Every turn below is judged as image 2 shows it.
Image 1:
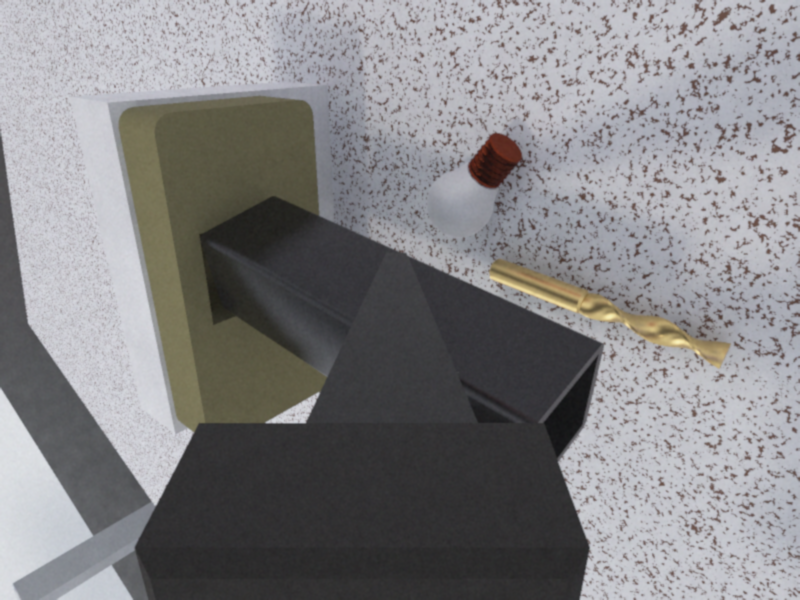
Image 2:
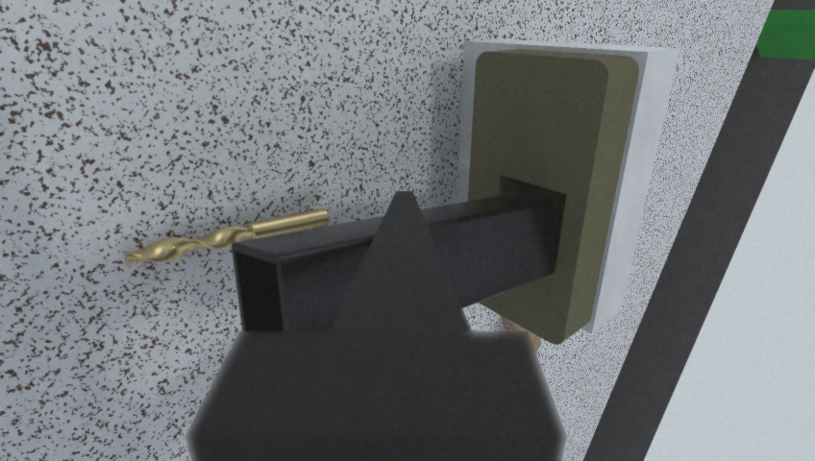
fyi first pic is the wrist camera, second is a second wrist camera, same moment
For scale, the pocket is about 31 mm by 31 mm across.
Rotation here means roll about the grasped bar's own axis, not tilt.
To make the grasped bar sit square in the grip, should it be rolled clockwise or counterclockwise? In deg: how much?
clockwise, 14°
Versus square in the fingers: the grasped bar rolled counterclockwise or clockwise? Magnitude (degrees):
counterclockwise, 14°
